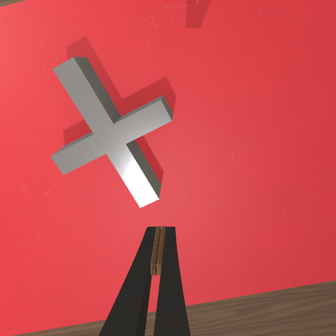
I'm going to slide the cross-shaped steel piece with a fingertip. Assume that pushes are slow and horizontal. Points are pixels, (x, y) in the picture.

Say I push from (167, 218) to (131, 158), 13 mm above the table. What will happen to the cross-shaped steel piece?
It slides along with almost no turn.

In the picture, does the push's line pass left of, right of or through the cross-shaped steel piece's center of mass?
Through it
